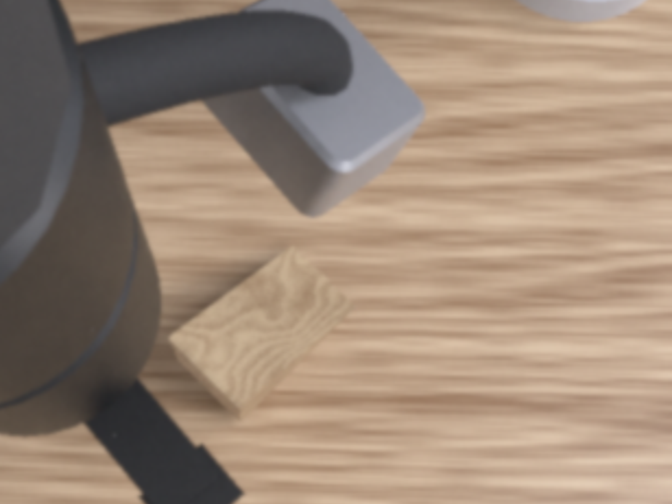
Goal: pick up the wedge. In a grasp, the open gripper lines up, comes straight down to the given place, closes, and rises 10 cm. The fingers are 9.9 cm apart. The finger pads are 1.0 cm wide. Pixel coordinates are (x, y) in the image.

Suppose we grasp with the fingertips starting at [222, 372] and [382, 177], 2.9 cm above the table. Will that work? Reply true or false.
false
